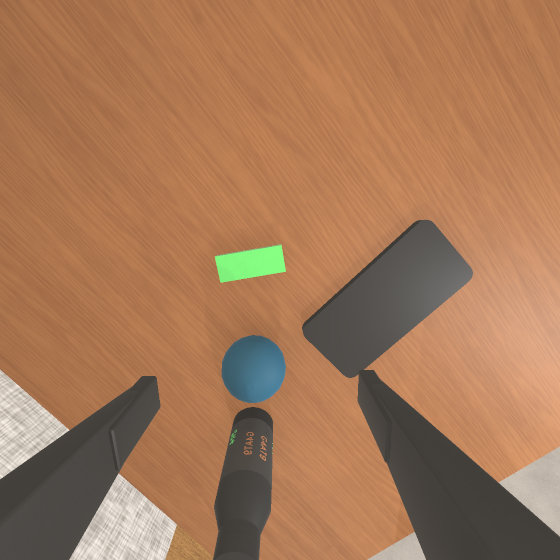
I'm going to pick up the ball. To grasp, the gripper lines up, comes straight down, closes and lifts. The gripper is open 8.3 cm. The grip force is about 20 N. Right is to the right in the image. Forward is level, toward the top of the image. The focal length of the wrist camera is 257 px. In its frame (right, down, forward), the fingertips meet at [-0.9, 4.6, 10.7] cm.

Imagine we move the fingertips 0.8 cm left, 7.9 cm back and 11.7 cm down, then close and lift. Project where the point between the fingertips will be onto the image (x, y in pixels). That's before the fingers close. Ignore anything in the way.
[260, 387]

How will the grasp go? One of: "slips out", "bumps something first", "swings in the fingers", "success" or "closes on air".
slips out

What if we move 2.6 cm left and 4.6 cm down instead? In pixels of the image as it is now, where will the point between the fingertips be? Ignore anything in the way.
[221, 341]

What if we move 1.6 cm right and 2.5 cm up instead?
[301, 436]

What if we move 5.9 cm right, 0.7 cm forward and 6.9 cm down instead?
[352, 315]

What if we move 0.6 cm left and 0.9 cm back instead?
[244, 407]
